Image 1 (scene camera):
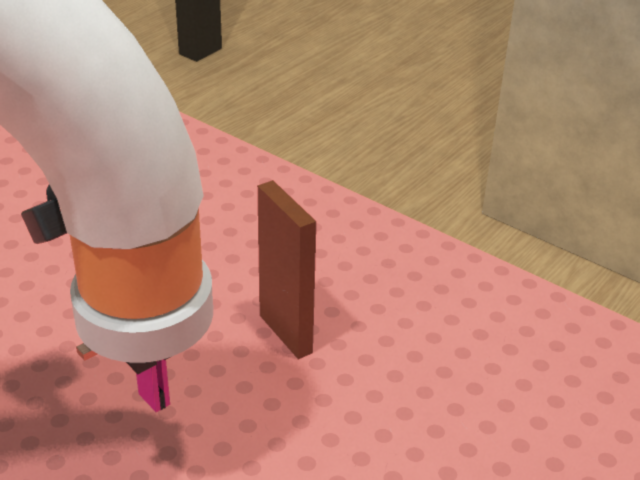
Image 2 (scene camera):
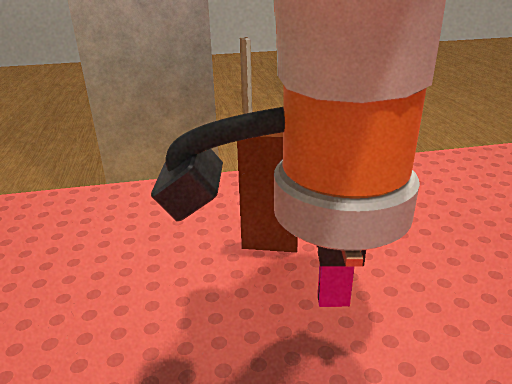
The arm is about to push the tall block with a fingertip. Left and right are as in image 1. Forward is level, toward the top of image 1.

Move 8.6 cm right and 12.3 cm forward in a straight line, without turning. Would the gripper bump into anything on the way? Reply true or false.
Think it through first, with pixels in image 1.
Path of the gripper's tip: (154, 400) to (291, 279)
Height above the table: 5.8 cm to 5.8 cm
After 9.2 cm, the body of the gripper hits the tall block at (296, 223).
Answer: true
